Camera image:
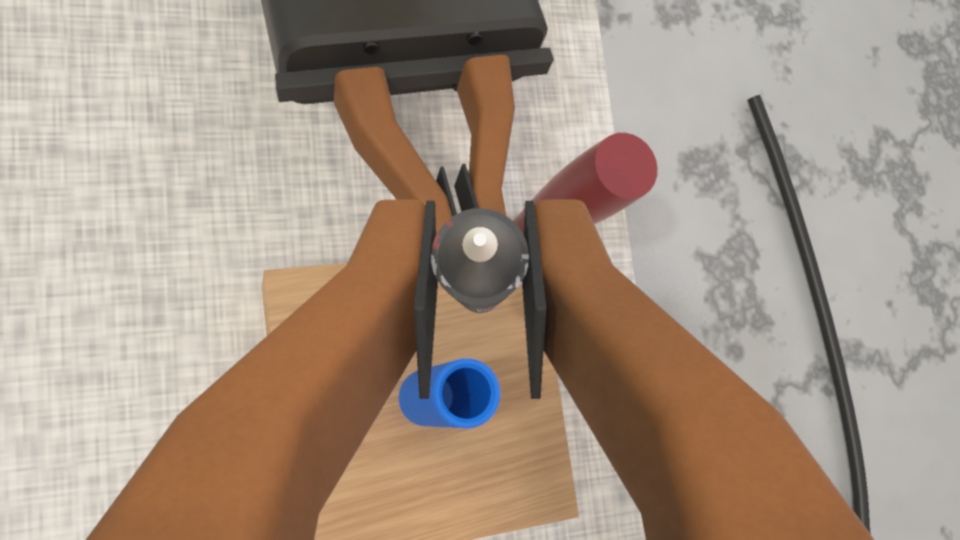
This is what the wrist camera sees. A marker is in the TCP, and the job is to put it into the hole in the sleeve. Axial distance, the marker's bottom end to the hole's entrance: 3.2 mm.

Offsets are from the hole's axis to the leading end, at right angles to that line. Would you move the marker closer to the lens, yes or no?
Yes
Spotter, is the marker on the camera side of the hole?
No
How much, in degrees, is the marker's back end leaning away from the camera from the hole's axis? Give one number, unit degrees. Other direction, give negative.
-18
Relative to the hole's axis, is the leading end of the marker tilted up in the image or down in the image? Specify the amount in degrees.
up, 1°
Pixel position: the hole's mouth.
(467, 392)
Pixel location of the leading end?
(480, 291)
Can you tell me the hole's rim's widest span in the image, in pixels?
52 px
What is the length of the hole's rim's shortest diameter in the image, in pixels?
49 px
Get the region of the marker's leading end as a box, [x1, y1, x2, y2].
[461, 272, 498, 309]
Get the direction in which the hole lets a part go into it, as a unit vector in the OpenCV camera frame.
[-0.29, 0.18, 0.94]
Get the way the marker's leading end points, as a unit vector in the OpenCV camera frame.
[0.00, 0.06, 1.00]
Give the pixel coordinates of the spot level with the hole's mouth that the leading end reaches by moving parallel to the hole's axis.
(476, 292)
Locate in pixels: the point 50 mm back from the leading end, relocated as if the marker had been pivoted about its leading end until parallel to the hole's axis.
(543, 257)
